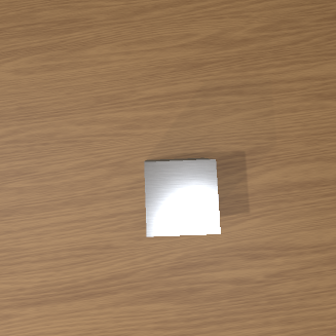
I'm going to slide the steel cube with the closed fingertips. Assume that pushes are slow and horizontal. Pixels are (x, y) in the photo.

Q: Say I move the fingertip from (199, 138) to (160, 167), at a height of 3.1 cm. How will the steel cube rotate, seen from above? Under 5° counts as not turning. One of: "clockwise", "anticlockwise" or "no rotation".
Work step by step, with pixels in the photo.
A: In the photo, it goes mostly left.
The center of mass is at (178, 192).
The push's line passes above the center of mass.
Pushing left, above the center of mass, turns it counterclockwise.
Answer: anticlockwise
